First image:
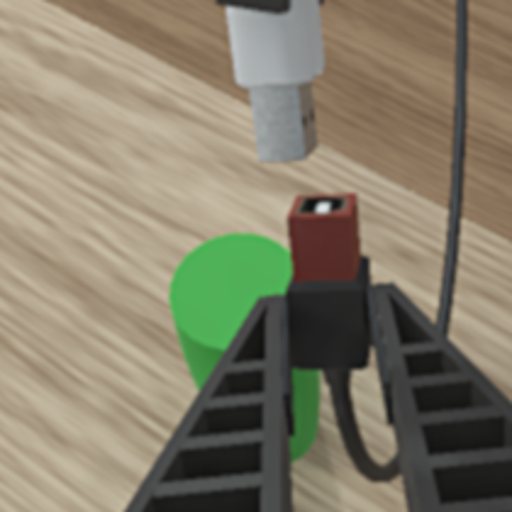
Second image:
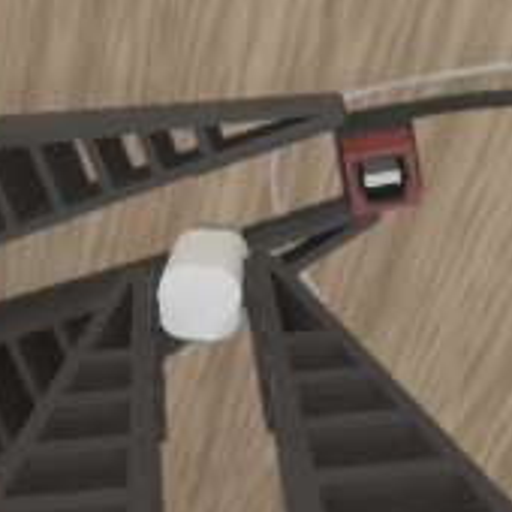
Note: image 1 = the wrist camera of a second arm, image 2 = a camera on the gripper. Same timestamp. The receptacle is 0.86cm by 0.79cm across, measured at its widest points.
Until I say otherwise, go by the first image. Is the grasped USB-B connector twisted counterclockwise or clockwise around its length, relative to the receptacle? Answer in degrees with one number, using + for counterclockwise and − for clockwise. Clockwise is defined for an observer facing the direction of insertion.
-12
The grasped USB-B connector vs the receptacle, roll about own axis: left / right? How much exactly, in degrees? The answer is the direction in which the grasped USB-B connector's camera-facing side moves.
Left, 12°
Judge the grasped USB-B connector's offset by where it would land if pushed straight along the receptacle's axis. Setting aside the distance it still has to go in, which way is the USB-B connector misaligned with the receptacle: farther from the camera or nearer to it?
Nearer
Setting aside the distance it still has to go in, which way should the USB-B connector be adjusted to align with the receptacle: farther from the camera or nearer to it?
Farther
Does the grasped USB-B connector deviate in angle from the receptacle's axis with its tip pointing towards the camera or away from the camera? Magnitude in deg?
Away, 1°
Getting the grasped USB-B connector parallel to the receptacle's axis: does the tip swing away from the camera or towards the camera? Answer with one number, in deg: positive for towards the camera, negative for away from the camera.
1
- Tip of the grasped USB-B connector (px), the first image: (290, 154)
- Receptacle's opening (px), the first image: (322, 204)
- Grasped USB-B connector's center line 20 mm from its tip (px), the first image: (274, 23)
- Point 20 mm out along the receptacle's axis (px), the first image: (313, 101)
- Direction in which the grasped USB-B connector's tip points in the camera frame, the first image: [0.11, 0.90, 0.42]
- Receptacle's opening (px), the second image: (382, 179)
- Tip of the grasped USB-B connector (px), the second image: (217, 241)
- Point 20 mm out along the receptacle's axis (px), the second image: (390, 209)
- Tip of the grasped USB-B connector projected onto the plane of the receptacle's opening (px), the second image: (223, 210)
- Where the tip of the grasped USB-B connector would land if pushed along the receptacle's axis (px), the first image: (301, 268)
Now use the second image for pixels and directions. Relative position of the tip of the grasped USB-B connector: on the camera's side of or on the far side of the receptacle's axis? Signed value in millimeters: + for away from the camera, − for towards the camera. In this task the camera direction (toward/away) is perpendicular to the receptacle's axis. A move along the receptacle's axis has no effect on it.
5
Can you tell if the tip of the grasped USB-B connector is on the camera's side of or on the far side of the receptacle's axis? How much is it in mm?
Far side, 5 mm
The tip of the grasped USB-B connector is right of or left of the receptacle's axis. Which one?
Left
